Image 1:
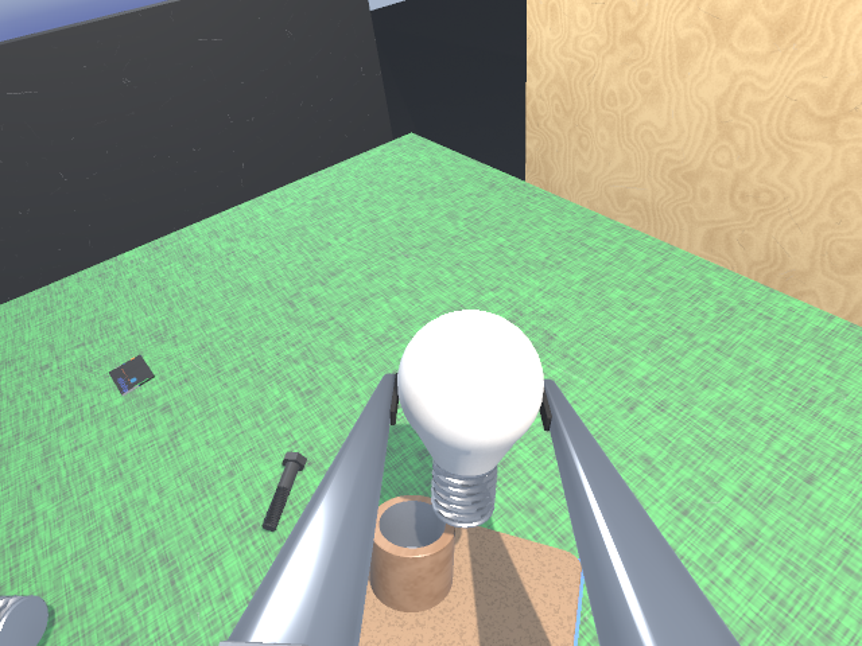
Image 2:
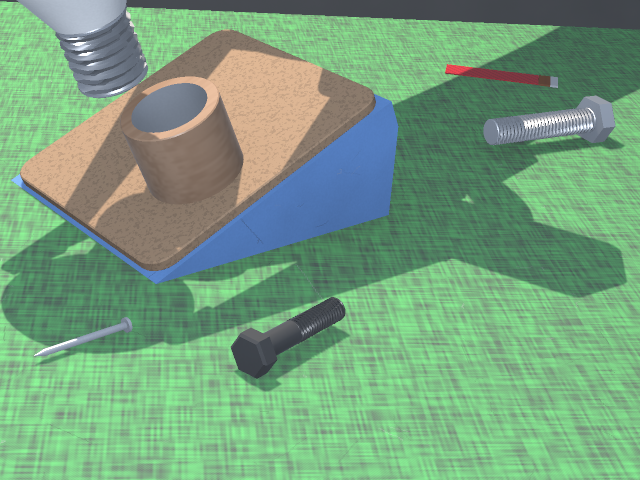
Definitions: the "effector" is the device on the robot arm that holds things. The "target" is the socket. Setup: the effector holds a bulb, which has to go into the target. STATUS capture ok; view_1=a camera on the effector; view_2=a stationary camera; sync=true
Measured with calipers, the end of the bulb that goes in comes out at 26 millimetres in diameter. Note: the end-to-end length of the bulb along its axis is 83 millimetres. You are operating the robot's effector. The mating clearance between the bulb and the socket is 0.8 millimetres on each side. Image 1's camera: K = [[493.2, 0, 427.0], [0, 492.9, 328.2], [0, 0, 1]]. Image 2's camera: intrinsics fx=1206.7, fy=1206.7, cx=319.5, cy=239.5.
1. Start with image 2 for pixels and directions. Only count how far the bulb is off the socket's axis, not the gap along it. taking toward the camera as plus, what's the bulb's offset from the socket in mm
-15.2 mm
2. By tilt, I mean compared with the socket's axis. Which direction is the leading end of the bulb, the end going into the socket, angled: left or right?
left
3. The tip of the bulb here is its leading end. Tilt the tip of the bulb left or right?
Right
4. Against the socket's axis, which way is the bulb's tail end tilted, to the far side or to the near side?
far side
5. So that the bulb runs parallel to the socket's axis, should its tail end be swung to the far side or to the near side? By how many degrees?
near side, 2°
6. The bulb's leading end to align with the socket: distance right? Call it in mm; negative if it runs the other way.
13.4
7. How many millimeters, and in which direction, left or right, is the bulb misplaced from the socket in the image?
13.4 mm, left
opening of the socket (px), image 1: (412, 522)
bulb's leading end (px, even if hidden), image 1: (462, 505)
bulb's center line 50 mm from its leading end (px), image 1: (468, 399)
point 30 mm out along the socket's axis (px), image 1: (413, 461)
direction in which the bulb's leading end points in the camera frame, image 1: [-0.02, 0.92, 0.39]
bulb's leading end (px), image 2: (114, 78)
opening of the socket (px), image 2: (169, 107)
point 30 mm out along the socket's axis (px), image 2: (138, 34)
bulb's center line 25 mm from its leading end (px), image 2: (89, 16)
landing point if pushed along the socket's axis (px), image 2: (124, 101)
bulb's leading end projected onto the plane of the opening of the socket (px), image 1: (461, 525)
